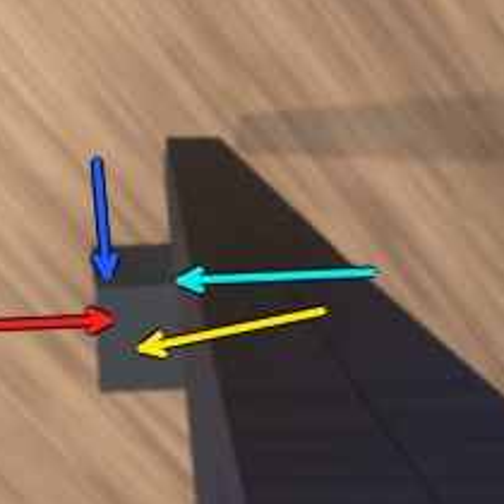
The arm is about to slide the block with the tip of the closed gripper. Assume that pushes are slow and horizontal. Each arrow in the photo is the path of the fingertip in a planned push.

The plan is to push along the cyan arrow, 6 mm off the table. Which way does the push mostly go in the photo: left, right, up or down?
left

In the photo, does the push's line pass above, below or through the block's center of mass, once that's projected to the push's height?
Above it

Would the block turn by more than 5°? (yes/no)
yes
